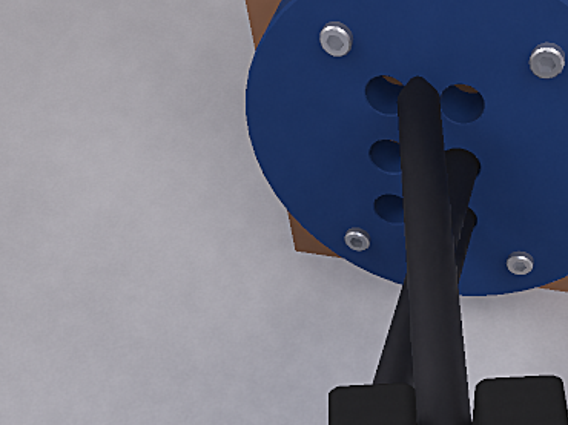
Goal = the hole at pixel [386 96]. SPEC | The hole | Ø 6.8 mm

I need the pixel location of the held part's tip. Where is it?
(417, 84)
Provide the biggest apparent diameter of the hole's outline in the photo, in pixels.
45 px
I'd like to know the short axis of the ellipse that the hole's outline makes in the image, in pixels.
36 px
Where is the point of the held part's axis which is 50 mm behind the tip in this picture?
(438, 357)
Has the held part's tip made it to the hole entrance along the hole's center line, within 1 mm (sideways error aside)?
Yes
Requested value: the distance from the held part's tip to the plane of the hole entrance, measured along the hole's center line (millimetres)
1 mm
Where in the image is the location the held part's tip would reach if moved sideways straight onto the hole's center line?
(385, 98)
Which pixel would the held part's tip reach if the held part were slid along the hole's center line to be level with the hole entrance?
(417, 82)
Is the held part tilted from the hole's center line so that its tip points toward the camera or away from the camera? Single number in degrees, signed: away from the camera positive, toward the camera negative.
5.4
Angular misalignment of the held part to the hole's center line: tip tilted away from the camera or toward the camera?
Away
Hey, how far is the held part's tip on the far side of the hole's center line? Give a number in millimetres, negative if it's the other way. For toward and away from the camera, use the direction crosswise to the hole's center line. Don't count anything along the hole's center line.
-4
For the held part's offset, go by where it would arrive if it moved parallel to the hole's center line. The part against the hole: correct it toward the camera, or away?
away
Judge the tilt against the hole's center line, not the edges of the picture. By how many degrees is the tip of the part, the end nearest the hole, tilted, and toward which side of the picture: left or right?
14.8° to the left
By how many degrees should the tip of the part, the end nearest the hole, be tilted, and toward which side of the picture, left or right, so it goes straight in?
14.8° to the right
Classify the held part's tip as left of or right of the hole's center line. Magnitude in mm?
Right, 4 mm
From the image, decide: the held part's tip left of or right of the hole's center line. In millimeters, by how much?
Right, 4 mm
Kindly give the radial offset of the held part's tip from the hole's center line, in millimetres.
6 mm
